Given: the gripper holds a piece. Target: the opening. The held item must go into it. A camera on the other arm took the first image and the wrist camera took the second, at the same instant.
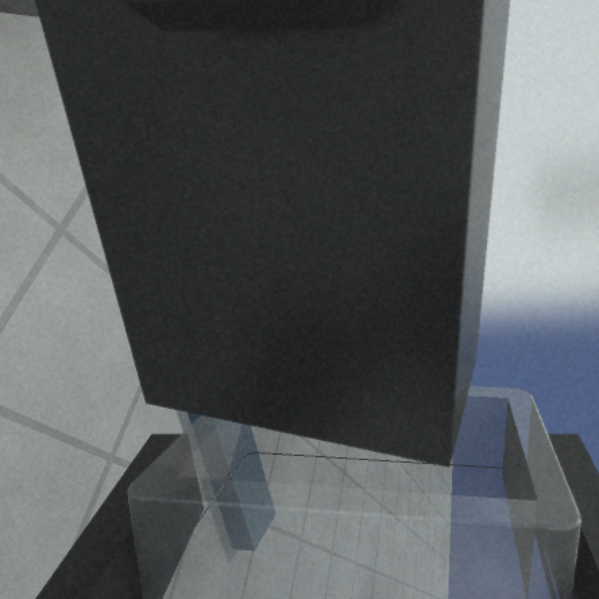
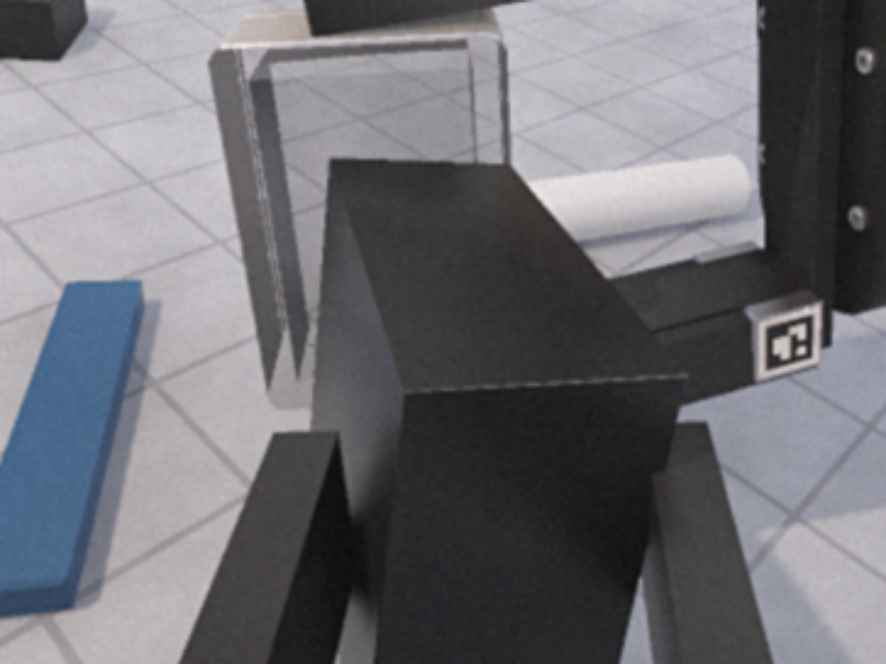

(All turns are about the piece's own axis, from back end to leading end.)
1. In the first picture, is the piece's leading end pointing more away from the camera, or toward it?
away

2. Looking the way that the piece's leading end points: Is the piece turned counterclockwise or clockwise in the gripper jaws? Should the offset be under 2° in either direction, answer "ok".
clockwise
